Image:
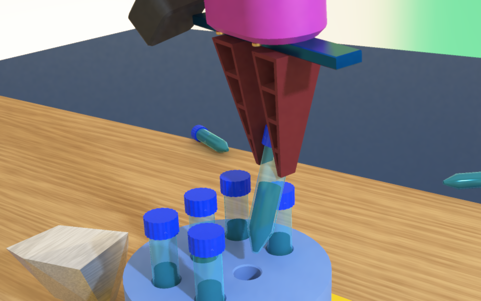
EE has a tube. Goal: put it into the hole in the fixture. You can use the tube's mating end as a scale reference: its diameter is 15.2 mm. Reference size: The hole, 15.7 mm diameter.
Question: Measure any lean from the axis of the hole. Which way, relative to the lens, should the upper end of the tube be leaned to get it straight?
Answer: Toward the lens
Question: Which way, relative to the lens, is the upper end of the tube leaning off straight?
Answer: Away from the lens
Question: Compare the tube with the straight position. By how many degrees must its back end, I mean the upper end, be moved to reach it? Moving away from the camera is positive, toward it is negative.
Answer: -9°
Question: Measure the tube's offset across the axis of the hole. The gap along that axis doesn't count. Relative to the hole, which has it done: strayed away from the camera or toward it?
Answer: away
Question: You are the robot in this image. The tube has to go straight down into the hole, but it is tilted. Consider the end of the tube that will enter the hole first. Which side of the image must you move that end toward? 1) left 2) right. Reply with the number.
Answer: 2
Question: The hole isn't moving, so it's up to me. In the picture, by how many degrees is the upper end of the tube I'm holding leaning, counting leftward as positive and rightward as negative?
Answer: -14°
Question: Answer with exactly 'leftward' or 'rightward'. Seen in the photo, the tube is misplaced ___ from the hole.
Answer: rightward
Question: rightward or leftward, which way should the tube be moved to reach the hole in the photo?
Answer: leftward
